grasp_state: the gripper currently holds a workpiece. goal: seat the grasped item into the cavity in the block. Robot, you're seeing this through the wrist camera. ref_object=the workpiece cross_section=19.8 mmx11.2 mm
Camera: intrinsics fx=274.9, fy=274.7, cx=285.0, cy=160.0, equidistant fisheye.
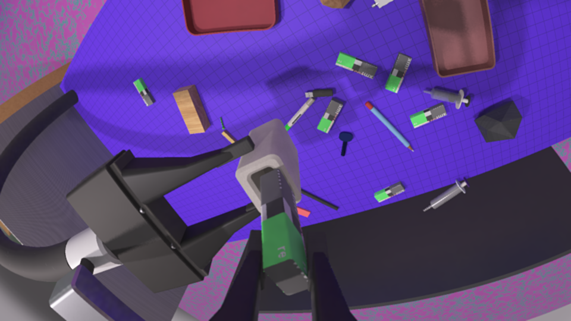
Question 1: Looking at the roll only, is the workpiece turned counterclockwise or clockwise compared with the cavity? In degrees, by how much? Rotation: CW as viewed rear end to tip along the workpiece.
clockwise, 0.8°

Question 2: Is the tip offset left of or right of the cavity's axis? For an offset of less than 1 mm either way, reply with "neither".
right

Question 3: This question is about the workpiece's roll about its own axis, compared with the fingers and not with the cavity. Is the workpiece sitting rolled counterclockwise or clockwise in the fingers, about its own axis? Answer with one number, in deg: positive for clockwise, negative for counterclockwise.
-26.9

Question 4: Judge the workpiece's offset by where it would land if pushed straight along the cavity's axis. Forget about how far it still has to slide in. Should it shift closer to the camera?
No

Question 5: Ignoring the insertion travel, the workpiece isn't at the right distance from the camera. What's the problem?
It's too close to the camera.

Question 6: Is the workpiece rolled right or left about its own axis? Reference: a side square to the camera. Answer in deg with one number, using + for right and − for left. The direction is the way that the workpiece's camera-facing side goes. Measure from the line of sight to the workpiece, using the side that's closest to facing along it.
-20.9

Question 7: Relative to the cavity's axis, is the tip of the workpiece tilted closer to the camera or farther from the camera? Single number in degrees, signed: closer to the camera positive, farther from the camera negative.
+1.4

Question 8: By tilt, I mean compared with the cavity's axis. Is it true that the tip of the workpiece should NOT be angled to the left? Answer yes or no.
yes

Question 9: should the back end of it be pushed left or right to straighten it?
left

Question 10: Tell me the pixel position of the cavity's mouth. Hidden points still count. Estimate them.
x=269, y=188

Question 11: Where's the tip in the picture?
x=277, y=186

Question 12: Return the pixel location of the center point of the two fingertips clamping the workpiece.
x=287, y=237

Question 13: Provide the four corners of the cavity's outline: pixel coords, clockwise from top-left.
x=248, y=177, x=271, y=167, x=290, y=198, x=268, y=207

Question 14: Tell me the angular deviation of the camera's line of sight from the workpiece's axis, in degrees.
33.9°

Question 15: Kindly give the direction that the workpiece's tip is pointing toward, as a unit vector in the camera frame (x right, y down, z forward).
[-0.09, -0.47, 0.88]

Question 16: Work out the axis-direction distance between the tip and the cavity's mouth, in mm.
2 mm

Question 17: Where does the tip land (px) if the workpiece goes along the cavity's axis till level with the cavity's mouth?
x=277, y=184
